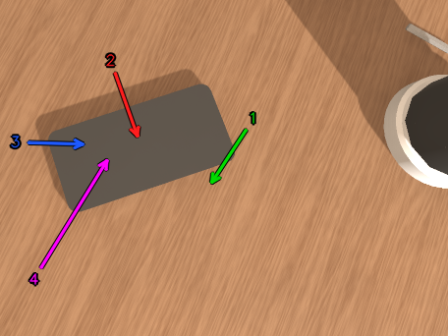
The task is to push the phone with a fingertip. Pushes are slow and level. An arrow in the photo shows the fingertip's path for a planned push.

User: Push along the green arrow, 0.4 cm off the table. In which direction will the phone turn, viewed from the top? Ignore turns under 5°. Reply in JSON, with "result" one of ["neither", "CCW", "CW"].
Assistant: {"result": "CW"}
